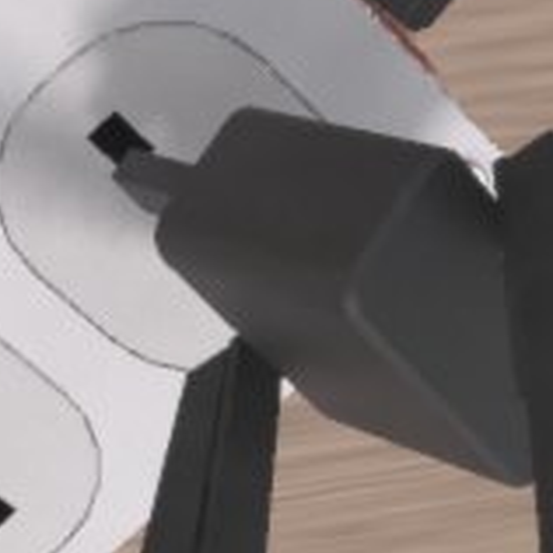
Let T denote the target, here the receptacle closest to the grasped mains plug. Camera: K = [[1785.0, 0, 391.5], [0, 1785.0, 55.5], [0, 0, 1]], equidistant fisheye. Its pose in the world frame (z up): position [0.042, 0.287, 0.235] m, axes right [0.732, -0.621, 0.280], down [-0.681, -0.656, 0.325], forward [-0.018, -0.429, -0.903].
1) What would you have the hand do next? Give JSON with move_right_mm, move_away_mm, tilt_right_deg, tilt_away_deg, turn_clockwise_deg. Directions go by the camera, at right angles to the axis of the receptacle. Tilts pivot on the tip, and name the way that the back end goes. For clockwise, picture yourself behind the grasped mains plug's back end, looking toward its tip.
{"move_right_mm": 0.9, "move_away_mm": -0.4, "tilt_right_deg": -29, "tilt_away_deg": -2, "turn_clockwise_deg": -2}
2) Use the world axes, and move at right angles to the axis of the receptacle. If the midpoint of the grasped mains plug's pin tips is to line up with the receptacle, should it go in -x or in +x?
+x
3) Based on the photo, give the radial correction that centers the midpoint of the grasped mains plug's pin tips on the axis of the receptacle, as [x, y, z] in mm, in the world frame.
[1.0, 0.1, 0.0]
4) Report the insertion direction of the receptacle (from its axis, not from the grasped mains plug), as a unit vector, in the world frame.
[0.00, 0.00, -1.00]
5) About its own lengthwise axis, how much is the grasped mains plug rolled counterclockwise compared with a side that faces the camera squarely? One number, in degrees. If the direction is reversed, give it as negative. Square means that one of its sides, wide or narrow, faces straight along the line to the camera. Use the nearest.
-22
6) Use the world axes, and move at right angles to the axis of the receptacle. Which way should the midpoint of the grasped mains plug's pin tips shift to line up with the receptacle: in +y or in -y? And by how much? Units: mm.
+y, 0.1 mm
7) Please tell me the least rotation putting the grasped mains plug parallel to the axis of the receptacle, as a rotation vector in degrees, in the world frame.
[-12, -26, 0]
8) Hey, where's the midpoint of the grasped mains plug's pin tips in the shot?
[192, 238]
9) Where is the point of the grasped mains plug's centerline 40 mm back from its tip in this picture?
[452, 317]
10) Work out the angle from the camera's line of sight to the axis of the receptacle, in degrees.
26°
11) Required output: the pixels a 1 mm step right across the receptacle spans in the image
8.7
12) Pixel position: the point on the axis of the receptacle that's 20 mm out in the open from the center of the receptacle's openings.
[220, 280]
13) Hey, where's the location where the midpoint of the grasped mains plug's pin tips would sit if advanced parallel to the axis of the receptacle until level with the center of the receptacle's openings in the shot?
[180, 210]
